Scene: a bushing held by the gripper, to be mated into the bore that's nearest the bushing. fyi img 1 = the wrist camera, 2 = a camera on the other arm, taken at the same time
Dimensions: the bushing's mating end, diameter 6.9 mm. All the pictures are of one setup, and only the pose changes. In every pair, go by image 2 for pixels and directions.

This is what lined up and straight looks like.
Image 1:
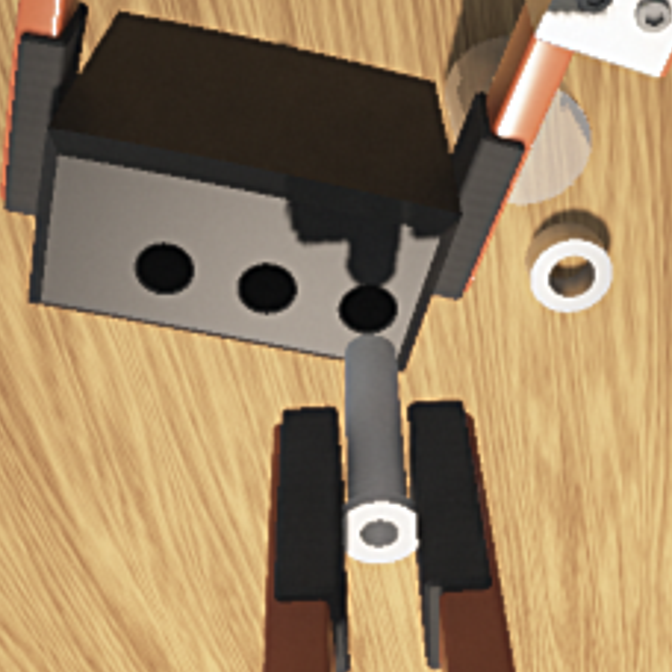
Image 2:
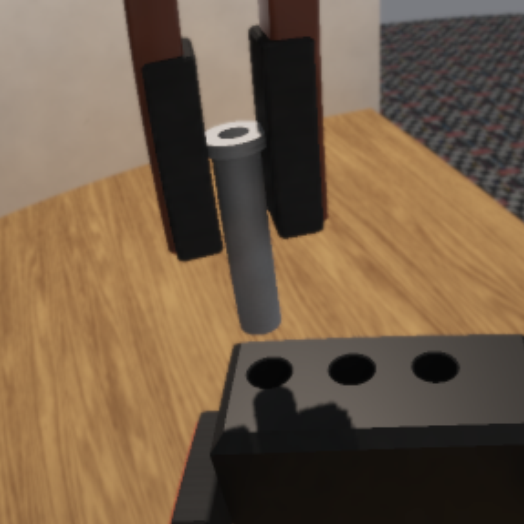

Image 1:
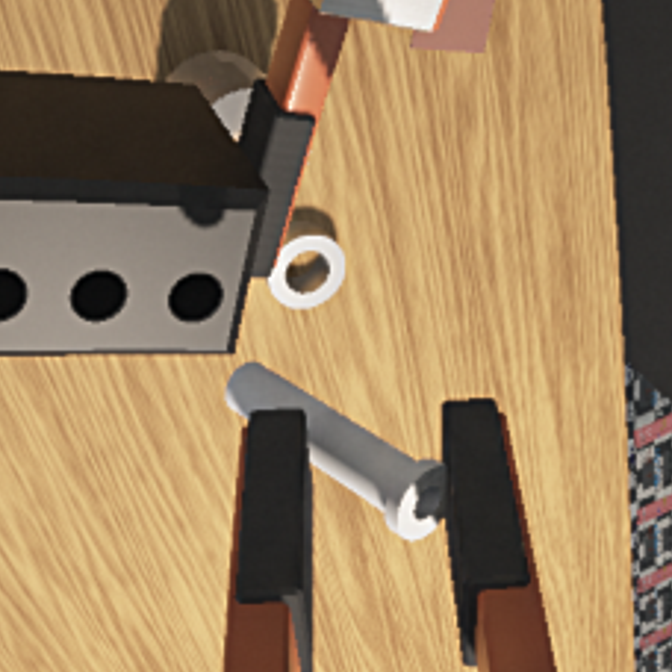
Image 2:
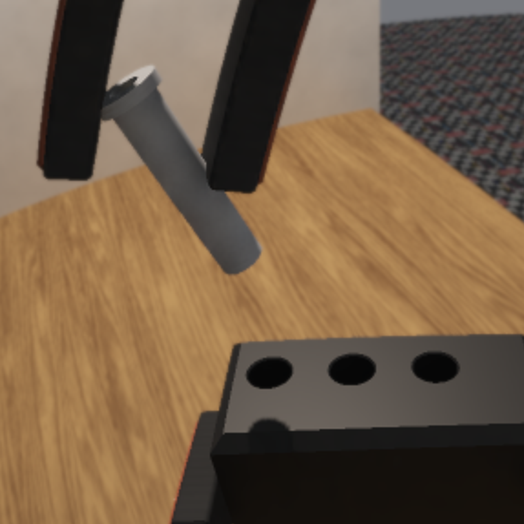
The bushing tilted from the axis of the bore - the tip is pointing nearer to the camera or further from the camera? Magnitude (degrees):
Further, 3°

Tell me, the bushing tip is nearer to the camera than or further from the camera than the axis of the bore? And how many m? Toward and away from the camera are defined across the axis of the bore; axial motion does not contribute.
Further, 0.0007 m
